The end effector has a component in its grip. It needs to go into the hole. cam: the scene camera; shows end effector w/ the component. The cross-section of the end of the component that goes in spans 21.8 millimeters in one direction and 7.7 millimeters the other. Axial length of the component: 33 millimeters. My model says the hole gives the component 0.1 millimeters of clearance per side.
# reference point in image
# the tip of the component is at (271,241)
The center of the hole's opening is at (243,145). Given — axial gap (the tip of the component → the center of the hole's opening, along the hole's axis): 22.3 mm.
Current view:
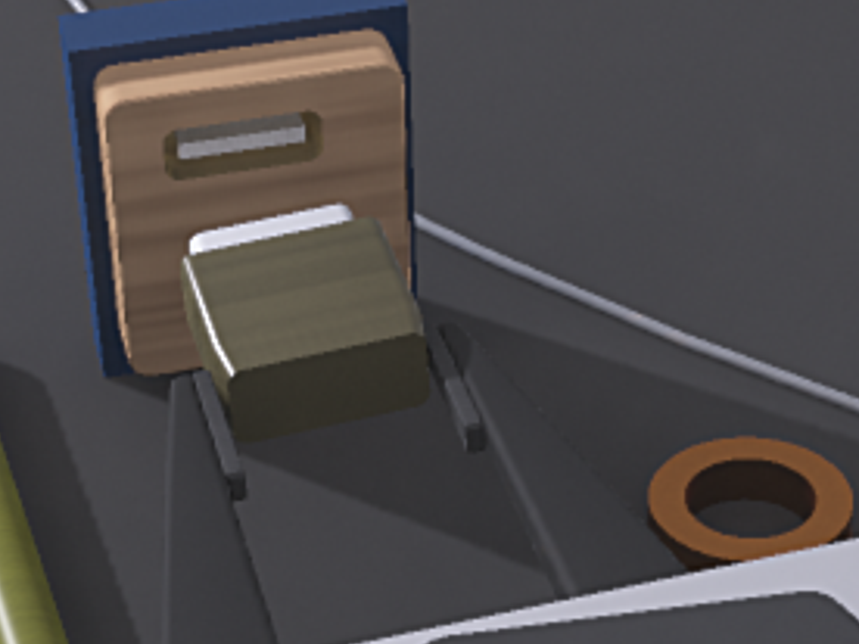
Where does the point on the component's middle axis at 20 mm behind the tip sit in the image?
(305,327)
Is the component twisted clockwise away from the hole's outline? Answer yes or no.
No
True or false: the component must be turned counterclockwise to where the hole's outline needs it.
False
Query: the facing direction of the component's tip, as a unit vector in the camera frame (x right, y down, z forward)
[-0.23, -0.61, 0.75]
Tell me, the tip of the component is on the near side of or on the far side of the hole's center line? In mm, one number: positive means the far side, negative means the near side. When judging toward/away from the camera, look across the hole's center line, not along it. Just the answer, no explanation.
1
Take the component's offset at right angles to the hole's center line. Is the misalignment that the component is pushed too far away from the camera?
Yes
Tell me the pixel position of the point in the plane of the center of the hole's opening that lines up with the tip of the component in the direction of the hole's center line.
(241,156)
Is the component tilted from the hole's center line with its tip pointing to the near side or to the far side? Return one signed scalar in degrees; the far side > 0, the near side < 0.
-2
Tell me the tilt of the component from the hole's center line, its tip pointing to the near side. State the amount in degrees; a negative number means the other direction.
2
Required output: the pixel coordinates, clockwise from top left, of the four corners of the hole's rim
(161,131), (321,108), (324,159), (166,182)
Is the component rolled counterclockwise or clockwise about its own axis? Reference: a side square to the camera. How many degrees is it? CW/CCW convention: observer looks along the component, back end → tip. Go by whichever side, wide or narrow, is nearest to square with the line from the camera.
12° clockwise
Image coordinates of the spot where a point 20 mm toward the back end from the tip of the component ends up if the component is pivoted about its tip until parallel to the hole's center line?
(301,325)
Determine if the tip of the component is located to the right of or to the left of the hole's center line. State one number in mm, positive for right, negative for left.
-1
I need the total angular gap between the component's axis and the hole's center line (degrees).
2
